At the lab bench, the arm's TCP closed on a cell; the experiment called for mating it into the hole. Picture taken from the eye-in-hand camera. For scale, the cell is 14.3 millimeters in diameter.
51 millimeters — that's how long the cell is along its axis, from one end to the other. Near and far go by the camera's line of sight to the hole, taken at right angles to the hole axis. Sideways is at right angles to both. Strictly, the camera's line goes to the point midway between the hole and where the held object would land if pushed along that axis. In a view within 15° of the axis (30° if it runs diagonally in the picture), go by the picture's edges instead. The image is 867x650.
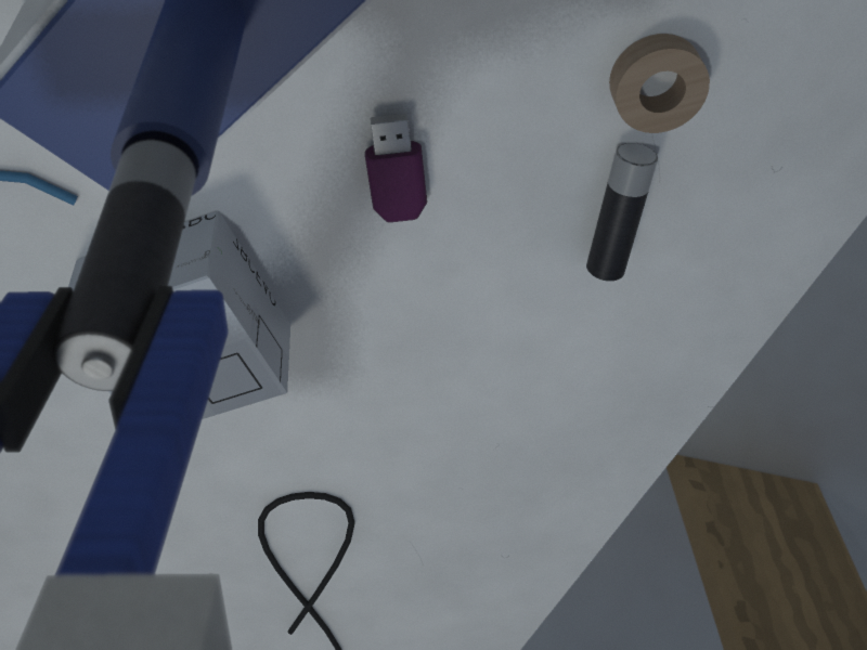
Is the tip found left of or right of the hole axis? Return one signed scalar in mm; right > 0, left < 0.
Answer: 0.0

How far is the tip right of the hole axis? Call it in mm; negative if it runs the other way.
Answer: 0.0

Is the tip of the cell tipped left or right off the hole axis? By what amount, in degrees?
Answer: 0 deg
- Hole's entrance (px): x=160, y=162
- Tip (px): x=158, y=170
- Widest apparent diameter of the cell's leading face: 78 px
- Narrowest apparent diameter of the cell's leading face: 58 px
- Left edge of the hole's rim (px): x=122, y=150
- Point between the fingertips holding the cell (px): x=120, y=309
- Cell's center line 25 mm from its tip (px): x=131, y=257
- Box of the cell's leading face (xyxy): [120, 139, 195, 199]
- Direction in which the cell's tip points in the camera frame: [-0.01, -0.71, 0.70]
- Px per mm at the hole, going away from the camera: 4.0
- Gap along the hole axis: 2.5 mm
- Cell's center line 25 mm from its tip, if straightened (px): x=131, y=257
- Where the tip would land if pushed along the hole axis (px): x=160, y=162
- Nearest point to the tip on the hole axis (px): x=158, y=170
